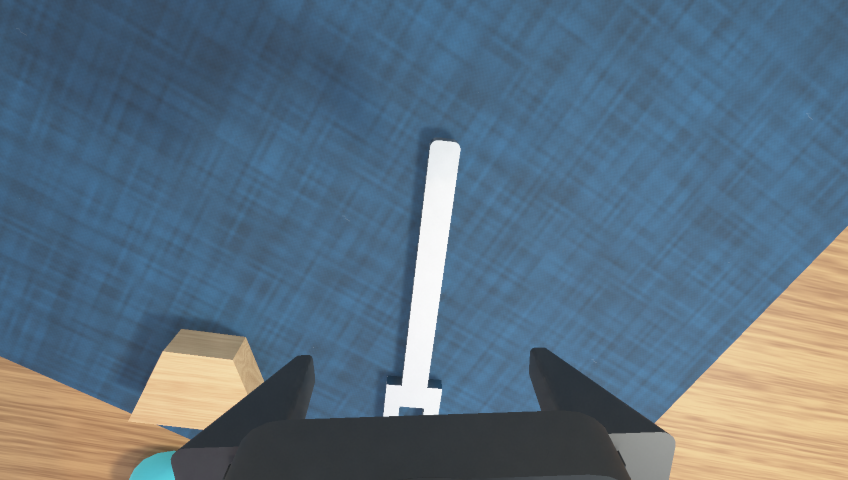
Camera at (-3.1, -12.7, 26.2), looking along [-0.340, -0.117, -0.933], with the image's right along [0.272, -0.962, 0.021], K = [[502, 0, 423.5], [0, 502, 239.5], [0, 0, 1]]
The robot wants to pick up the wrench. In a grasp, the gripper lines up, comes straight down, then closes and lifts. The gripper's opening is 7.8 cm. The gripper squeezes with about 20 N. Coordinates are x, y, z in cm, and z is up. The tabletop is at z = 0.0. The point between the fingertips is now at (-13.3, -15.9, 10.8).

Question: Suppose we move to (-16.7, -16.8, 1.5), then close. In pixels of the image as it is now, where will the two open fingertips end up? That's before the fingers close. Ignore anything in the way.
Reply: (349, 321) and (488, 316)

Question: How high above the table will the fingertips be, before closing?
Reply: 1.5 cm

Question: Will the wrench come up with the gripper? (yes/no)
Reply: no

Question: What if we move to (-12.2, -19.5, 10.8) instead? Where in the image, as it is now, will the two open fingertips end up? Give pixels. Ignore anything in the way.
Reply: (419, 365) and (633, 358)

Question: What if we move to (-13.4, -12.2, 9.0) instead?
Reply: (228, 320) and (429, 314)

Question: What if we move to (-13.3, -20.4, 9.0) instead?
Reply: (432, 365) and (624, 359)

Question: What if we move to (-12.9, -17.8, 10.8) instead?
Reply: (369, 371) and (583, 364)

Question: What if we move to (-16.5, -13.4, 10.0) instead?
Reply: (240, 406) and (438, 400)

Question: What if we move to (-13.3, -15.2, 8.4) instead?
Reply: (309, 328) and (501, 322)

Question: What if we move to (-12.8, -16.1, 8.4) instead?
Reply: (334, 322) and (527, 316)
